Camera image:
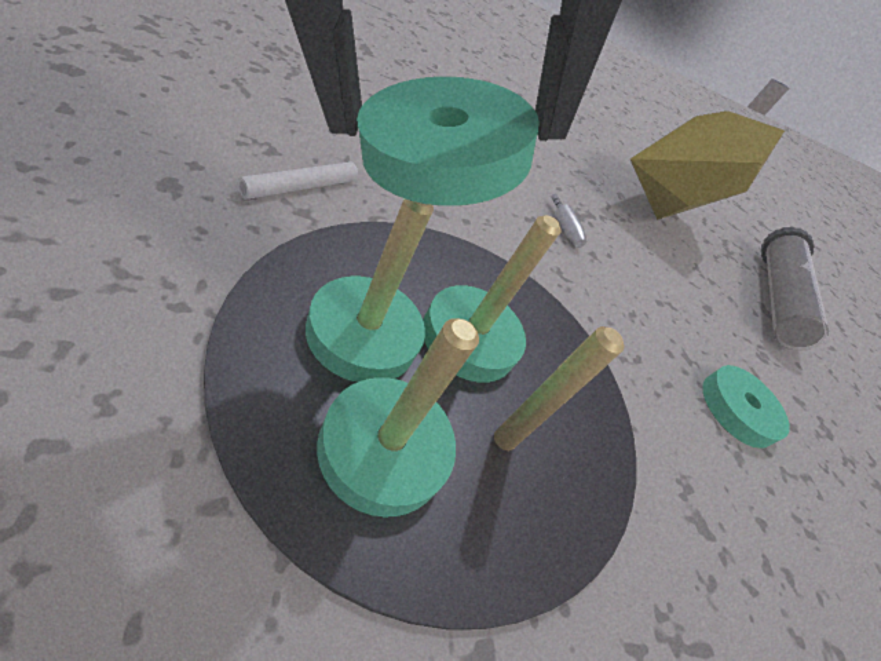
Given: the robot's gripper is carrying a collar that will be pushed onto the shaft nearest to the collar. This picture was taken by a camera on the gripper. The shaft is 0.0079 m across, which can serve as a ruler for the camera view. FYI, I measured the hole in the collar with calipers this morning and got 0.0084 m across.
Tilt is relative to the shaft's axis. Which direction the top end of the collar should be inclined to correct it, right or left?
It should be inclined to the right.
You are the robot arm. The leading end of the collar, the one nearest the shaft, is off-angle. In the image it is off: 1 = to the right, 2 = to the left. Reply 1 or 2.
1
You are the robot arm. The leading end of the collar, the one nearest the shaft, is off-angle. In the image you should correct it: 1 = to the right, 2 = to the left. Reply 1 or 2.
2
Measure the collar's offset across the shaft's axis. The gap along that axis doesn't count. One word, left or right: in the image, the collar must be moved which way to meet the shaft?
left
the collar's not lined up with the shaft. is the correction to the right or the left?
to the left
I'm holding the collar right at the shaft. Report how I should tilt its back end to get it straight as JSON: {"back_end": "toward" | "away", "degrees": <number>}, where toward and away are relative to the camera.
{"back_end": "away", "degrees": 6.2}
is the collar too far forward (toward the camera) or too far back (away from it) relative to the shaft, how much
too far forward, 2.7 mm
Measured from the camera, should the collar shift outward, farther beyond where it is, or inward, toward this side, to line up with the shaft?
Outward
